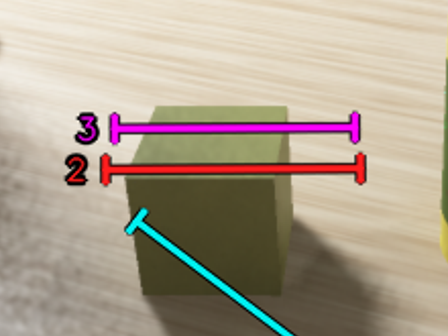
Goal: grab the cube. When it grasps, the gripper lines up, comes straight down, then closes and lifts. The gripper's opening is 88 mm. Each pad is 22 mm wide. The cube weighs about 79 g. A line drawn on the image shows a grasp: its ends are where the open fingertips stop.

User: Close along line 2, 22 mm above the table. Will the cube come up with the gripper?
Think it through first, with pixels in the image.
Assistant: Open fingertips: [105, 169] and [360, 168]
Way in: clear.
The fingers overlap it by 23 mm from their tips.
Width at the pads: 44 mm
Once gripped, the pads press on it head-on.
Weight: about 79 g
Center of mass: [216, 198], 18 mm horizontally from the middle of where it's gripped
The pads can hold that.
Answer: Yes.
